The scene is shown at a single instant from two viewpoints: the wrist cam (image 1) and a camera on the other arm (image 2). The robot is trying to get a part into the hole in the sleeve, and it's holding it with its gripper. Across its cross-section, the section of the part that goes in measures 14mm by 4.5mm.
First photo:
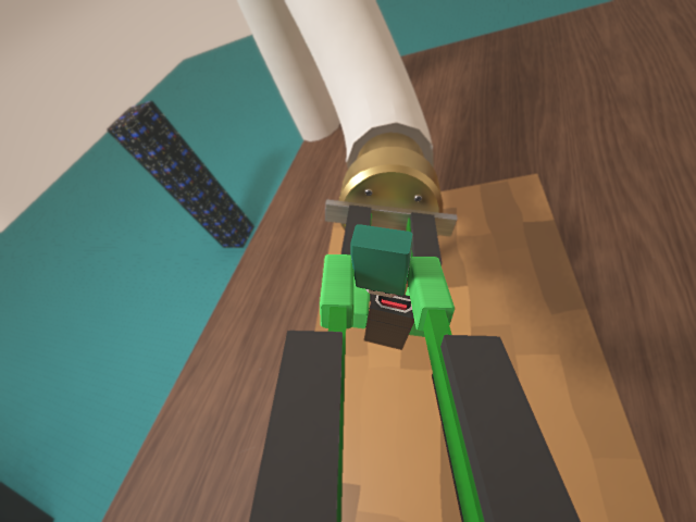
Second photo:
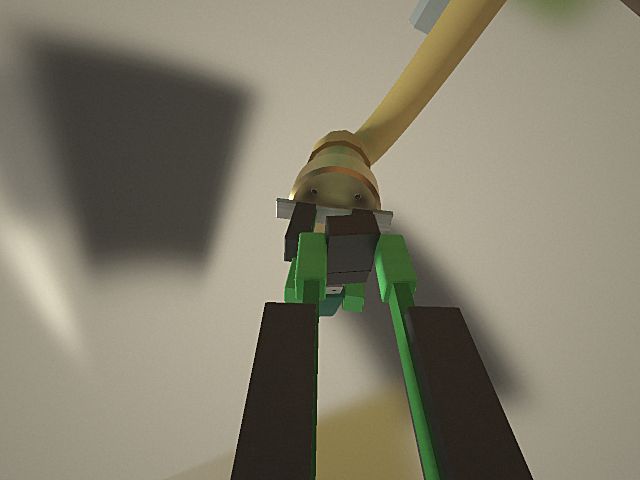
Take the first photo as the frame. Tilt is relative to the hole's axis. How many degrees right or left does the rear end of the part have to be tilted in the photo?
4.4° right.

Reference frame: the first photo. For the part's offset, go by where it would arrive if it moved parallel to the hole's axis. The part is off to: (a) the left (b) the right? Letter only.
a

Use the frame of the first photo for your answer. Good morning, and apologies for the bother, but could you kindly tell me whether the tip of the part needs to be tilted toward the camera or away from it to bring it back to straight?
Toward
